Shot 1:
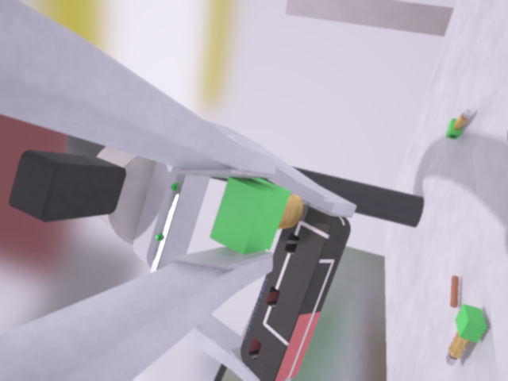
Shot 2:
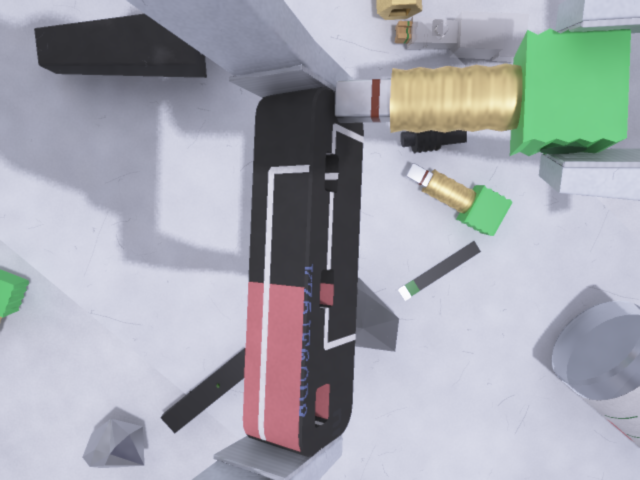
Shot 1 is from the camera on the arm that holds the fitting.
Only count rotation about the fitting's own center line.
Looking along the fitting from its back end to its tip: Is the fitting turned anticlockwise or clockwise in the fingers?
Clockwise
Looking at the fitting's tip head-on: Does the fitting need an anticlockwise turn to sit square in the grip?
No
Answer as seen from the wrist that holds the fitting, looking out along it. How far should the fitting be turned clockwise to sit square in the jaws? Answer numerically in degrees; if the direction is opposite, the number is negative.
-19
